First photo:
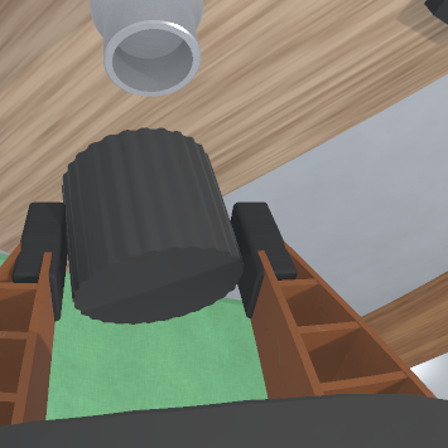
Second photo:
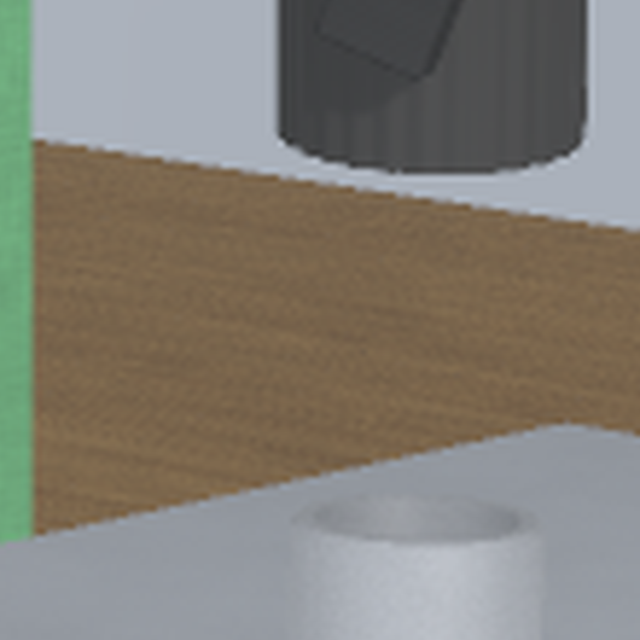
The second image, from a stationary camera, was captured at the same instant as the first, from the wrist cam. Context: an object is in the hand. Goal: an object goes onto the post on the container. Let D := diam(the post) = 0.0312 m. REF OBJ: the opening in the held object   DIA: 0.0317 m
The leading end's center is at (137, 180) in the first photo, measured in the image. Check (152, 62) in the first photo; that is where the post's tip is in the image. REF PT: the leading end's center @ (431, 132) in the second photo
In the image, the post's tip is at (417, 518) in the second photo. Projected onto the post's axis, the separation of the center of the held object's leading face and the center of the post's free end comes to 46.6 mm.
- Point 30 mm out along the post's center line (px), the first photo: (159, 130)
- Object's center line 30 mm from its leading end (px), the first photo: (159, 289)
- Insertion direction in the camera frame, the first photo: [0.00, -0.82, 0.58]
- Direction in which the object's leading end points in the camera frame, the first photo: [-0.14, -0.80, 0.59]
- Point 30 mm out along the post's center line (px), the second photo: (422, 276)
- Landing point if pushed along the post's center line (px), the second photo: (423, 507)
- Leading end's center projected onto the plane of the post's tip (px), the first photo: (132, 63)
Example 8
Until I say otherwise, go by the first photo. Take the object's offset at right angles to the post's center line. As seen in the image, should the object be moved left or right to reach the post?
Right
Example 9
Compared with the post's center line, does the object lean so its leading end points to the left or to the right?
Left
